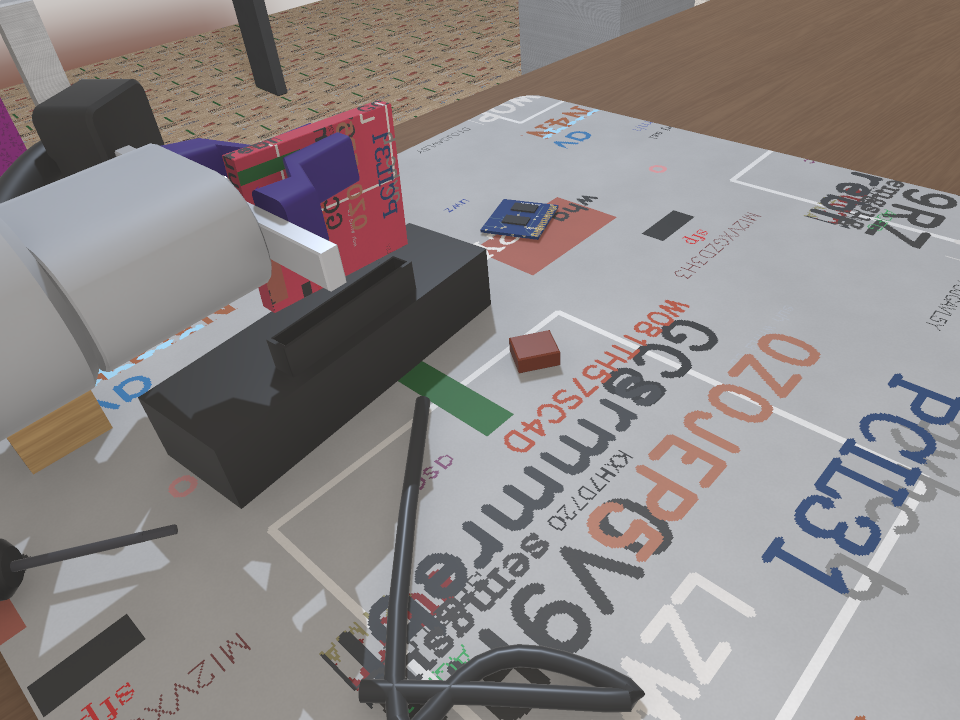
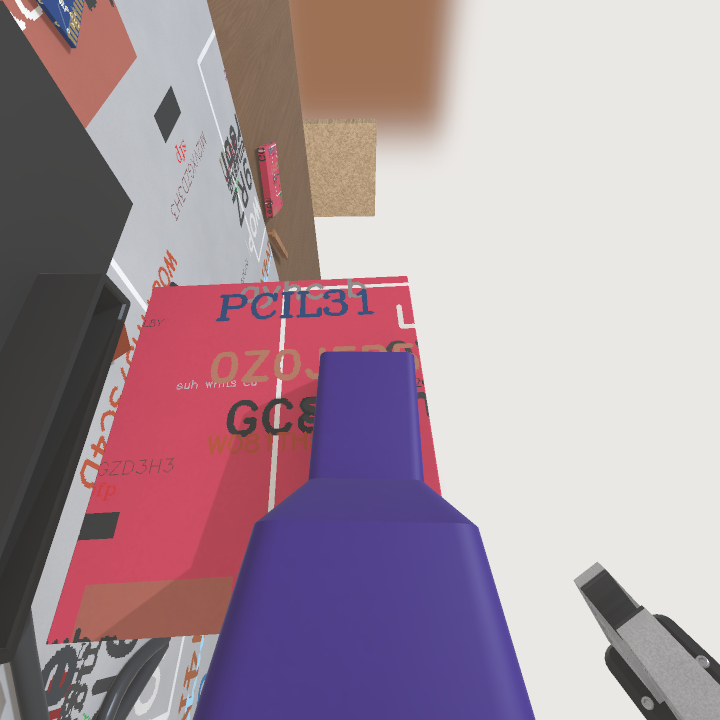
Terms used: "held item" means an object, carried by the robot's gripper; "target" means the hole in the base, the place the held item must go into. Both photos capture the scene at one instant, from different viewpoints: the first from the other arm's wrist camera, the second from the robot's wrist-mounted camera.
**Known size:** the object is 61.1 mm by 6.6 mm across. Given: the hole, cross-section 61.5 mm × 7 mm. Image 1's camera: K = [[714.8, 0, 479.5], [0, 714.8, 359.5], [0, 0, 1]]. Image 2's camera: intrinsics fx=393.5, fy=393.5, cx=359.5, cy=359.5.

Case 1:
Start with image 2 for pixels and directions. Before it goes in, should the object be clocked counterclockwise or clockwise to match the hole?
counterclockwise
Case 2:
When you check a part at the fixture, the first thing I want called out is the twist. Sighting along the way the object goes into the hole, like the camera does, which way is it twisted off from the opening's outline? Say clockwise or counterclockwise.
clockwise
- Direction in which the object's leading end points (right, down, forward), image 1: [0.04, 0.79, 0.61]
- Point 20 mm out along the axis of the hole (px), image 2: [178, 436]
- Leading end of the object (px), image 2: [122, 429]
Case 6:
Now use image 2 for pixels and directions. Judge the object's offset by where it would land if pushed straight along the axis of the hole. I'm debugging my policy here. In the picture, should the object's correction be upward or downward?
Downward
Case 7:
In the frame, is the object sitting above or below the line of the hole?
Above
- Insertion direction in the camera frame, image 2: [-1.00, 0.00, 0.01]
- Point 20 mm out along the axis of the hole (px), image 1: [331, 250]
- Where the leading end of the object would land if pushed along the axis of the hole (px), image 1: [345, 295]
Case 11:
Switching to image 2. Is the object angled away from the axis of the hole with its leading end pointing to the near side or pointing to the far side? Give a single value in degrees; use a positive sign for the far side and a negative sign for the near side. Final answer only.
-1.2
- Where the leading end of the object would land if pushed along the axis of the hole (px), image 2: [67, 430]
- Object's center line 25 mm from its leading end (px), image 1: [327, 210]
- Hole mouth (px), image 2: [65, 436]
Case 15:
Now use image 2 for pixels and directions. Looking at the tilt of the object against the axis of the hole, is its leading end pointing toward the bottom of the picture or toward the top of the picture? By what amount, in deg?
2.8° down
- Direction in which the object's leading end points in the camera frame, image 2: [-1.00, 0.05, -0.02]
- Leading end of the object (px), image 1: [339, 273]
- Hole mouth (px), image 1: [343, 297]
